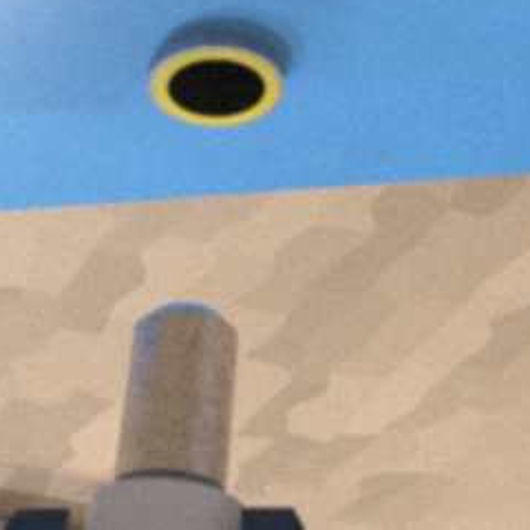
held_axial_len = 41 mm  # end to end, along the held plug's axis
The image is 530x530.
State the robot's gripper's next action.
Tilt the held plug's tail end 4° to the right and 2° nearer to the camera, pivoting on its leading end. Move the held plug 2 mm to the right and 1 mm further from the camera. Then push it straight in.
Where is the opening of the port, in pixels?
[216, 88]
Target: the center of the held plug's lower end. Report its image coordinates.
[187, 319]
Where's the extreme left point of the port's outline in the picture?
[166, 87]
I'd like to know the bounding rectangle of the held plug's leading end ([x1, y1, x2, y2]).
[151, 302, 224, 335]
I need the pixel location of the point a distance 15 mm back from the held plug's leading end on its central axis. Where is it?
[166, 521]
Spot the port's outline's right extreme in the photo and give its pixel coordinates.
[266, 89]
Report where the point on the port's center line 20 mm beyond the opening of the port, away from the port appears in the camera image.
[213, 294]
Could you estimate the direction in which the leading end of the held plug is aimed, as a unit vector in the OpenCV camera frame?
[0.06, -0.75, 0.65]
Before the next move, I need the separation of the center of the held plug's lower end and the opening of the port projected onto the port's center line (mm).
23 mm
